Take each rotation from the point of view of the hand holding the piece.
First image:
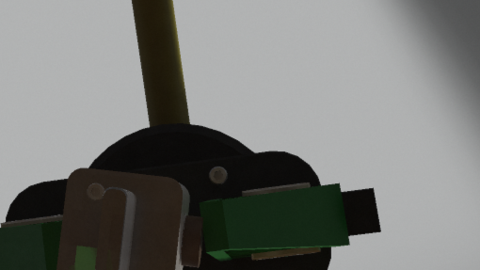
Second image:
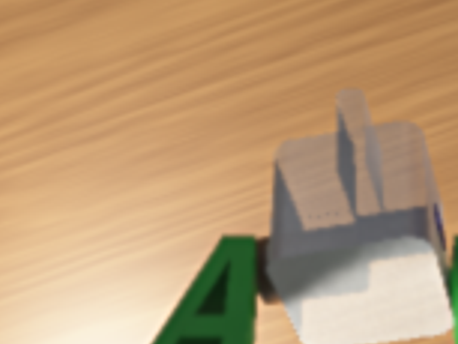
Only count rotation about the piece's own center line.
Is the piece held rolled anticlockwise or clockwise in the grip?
anticlockwise

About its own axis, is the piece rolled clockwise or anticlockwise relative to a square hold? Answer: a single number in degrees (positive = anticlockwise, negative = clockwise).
14
